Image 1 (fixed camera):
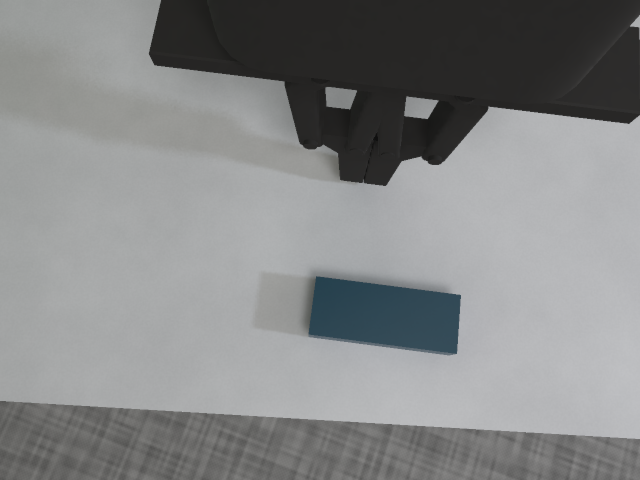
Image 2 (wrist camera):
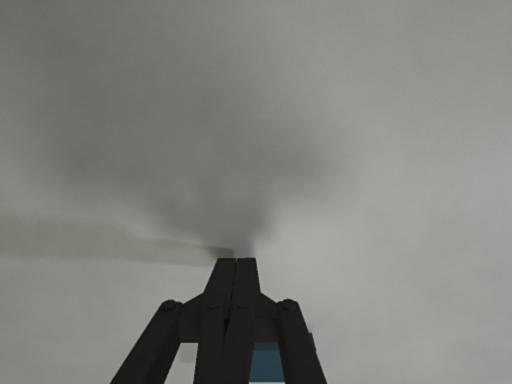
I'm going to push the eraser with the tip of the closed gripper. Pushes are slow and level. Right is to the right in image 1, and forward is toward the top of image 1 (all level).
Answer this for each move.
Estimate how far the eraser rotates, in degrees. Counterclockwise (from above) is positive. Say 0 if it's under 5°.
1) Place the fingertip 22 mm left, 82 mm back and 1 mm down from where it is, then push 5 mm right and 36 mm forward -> -35
